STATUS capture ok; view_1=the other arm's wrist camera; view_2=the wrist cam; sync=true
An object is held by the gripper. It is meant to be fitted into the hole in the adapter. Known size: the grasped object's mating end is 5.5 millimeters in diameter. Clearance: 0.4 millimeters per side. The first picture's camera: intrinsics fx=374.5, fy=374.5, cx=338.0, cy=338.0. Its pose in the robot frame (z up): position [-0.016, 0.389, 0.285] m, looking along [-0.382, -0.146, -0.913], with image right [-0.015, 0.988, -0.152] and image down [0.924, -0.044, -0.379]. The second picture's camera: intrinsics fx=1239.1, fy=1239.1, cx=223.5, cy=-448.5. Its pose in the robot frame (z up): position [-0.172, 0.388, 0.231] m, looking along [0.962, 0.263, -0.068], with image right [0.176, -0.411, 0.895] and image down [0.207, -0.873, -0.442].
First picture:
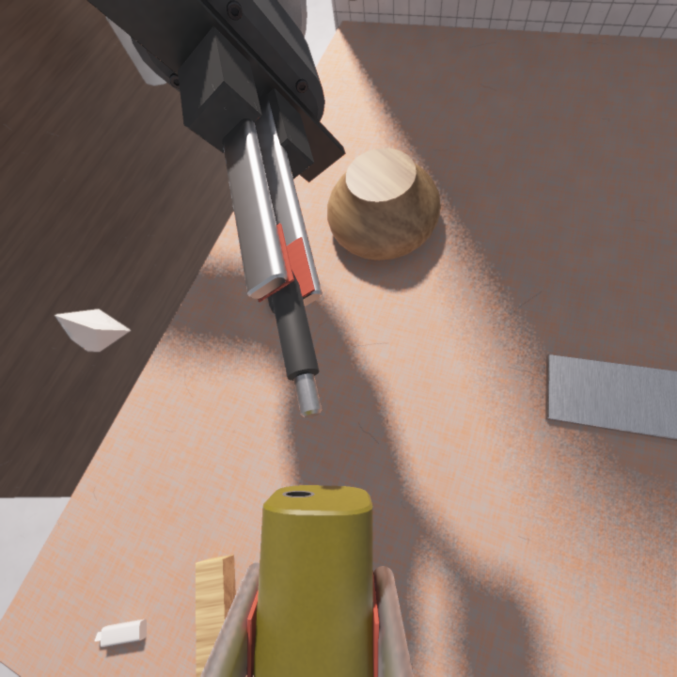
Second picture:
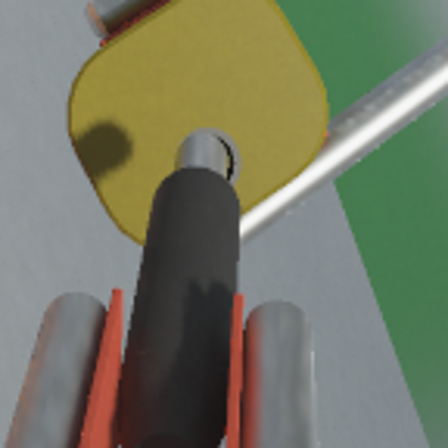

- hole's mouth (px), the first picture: [298, 494]
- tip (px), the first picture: [311, 415]
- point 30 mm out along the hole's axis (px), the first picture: [303, 373]
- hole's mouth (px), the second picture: [207, 163]
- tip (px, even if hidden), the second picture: [202, 155]
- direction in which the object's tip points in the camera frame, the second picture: [0.04, 0.00, 1.00]
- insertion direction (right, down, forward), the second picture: [0.02, 0.31, 0.95]
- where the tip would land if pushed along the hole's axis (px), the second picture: [208, 131]
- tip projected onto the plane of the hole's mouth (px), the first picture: [309, 495]
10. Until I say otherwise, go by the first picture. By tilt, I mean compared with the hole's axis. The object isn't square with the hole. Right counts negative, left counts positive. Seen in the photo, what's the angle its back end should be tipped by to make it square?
-13°
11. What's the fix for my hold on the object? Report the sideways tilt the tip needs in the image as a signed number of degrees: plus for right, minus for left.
-13°
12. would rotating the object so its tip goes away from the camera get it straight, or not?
yes
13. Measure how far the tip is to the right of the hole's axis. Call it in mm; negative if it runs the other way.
2.7
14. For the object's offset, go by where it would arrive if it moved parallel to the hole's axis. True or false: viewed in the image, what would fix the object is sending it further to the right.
False
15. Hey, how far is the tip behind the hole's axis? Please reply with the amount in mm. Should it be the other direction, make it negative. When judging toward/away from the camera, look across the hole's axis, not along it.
-2.1
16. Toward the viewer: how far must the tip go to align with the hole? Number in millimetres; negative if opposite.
-2.1
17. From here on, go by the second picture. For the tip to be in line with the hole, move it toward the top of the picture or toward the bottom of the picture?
down
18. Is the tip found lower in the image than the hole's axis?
no
